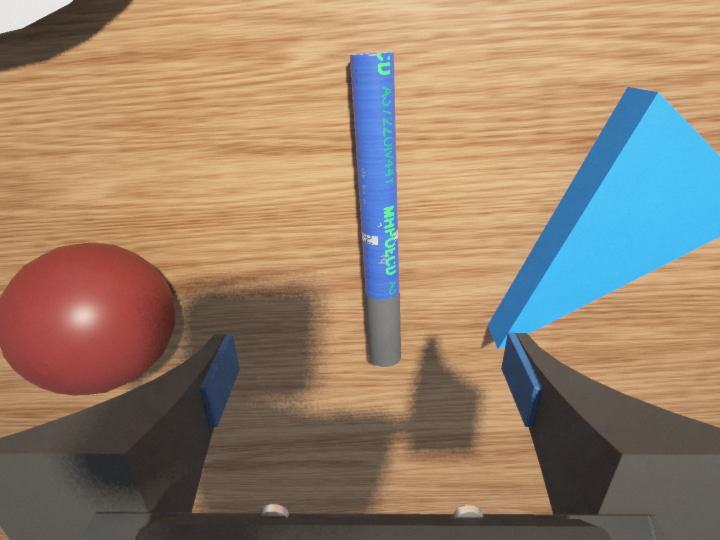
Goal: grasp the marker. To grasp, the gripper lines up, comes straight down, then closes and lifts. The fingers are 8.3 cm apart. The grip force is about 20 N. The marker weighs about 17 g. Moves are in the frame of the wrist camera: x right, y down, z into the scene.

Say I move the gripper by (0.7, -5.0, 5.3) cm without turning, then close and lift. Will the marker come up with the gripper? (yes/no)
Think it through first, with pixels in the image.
Open fingertips: (288, 213) and (478, 211)
Their height above the table: 0.6 cm
Way in: clear.
The fingers overlap it by 1.1 cm from their tips.
Width at the pads: 1.5 cm
Once gripped, the pads press on it head-on.
Weight: about 17 g
Center of mass: (379, 232), 0.8 cm horizontally from the middle of where it's gripped
The pads can hold that.
Answer: yes

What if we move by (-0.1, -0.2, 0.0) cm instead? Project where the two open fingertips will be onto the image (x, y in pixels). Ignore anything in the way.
(234, 343) and (501, 342)

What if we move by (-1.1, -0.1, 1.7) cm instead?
(219, 339) and (455, 338)

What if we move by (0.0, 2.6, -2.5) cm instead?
(208, 473) and (537, 473)

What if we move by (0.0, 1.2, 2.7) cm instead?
(257, 369) and (479, 368)
